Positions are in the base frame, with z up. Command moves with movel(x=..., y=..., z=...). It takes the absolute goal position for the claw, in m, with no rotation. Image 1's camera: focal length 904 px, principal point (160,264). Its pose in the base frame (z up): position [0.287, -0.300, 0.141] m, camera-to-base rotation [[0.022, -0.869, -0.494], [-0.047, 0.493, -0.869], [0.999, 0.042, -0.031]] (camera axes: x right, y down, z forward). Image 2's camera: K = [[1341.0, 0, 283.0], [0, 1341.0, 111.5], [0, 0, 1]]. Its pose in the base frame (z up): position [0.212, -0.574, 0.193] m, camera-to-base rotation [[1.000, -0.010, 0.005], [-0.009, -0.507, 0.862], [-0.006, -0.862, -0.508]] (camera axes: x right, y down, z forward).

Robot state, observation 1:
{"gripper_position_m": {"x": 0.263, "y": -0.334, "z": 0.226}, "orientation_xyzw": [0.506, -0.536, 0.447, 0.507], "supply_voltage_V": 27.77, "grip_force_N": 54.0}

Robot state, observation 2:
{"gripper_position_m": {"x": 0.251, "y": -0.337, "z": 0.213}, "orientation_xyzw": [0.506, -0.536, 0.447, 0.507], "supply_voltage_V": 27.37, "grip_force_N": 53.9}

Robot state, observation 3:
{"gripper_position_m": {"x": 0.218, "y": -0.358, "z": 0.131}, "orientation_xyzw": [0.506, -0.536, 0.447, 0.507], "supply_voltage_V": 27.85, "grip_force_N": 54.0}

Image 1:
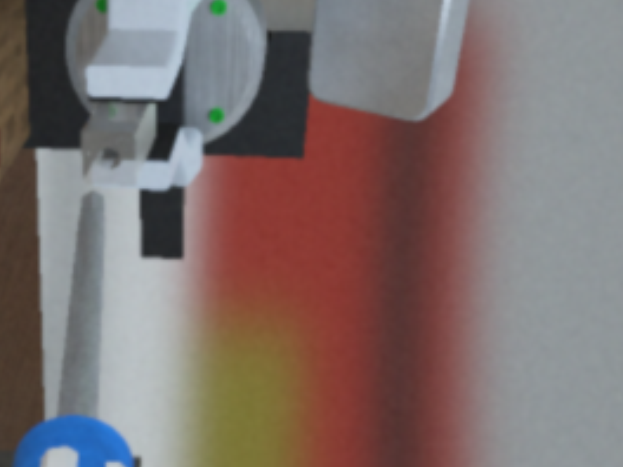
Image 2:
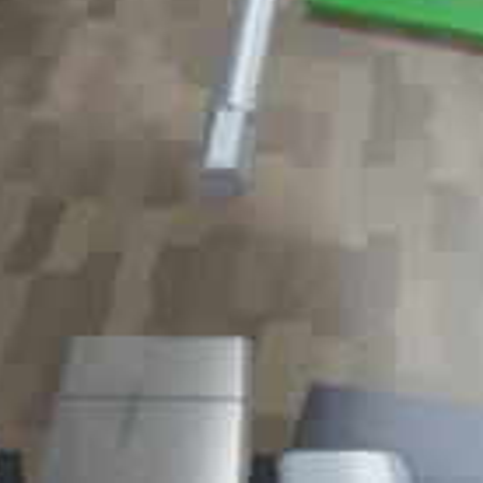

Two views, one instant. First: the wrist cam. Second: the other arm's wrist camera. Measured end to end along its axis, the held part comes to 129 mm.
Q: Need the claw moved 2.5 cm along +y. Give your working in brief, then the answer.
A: Now at {"x": 0.218, "y": -0.358, "z": 0.131}
Move by {"x": 0.000, "y": 0.025, "z": 0.000}
x: 0.218 + 0.000 = 0.218
y: -0.358 + 0.025 = -0.333
z: 0.131 + 0.000 = 0.131
Answer: movel(x=0.218, y=-0.333, z=0.131)
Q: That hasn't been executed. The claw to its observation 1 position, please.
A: movel(x=0.263, y=-0.334, z=0.226)
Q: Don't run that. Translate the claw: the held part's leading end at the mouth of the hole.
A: movel(x=0.215, y=-0.389, z=0.131)
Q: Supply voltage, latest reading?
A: 27.85 V
